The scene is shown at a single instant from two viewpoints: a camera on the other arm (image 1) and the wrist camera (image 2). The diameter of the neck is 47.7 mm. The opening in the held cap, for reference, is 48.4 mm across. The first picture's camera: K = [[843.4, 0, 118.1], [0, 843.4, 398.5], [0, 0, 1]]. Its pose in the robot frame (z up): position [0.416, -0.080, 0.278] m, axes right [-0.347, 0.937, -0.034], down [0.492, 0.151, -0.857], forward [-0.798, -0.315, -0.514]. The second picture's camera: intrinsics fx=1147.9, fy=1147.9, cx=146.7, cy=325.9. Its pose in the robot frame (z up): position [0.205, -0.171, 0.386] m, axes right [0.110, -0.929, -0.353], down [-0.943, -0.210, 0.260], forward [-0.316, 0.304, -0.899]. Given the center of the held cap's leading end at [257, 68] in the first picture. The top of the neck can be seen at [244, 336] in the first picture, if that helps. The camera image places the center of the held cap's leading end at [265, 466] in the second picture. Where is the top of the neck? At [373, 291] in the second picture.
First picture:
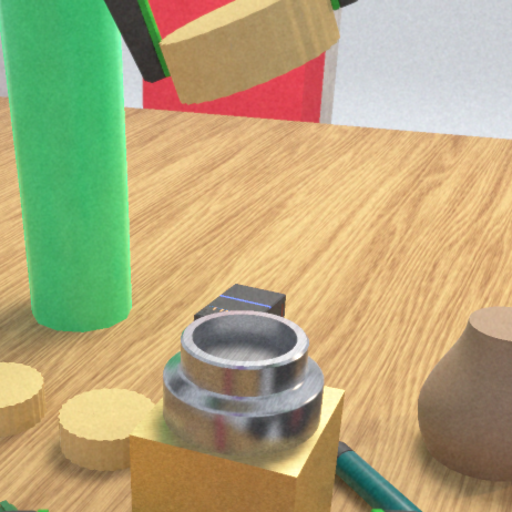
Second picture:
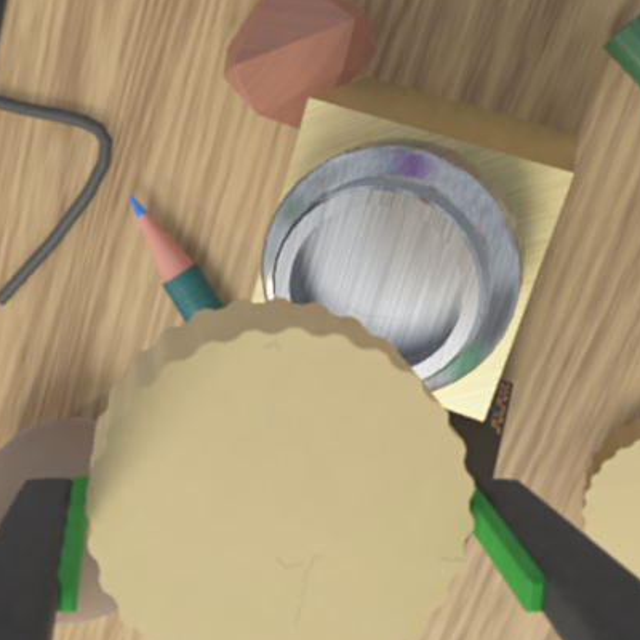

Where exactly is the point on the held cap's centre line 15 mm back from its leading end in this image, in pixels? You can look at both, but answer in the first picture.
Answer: [242, 21]
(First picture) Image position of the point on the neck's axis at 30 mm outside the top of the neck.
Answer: [247, 261]
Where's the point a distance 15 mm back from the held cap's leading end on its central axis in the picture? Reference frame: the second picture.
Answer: [276, 505]
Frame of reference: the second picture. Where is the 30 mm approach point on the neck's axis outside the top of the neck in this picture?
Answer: [347, 325]
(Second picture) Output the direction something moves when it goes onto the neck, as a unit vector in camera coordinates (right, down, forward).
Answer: [0.35, -0.26, 0.90]
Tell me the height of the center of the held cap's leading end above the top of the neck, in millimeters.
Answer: 93.7 mm
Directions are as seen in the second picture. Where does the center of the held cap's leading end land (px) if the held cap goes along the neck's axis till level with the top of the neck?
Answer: [373, 313]
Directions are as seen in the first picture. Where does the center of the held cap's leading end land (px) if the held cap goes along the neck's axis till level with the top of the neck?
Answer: [245, 330]
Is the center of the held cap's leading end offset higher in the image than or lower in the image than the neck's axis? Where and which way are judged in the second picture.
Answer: lower
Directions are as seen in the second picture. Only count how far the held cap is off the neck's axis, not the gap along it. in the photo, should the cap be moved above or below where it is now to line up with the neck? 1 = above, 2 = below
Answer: 1
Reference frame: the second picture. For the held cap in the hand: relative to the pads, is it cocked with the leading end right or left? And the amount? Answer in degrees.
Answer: 0°
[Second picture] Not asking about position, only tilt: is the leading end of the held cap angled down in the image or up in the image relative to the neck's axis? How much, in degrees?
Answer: down, 2°
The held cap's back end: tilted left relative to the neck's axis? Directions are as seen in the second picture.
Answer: no
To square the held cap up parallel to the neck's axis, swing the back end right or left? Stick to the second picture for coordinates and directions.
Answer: left
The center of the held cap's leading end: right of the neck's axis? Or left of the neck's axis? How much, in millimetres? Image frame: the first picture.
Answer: right, 0.3 mm
